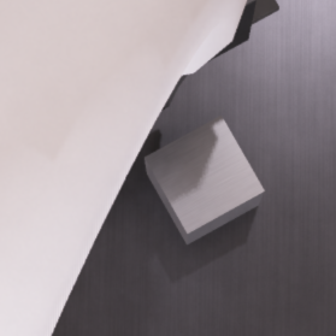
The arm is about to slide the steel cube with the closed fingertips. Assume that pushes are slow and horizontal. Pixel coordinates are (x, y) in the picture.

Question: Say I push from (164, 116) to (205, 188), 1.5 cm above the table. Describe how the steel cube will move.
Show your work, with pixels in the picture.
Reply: In the picture, it goes mostly down.
The center of mass is at (203, 182).
The push's line passes through the center of mass.
Pushing down, through the center of mass, slides it with almost no turn.
Answer: It slides along with almost no turn.
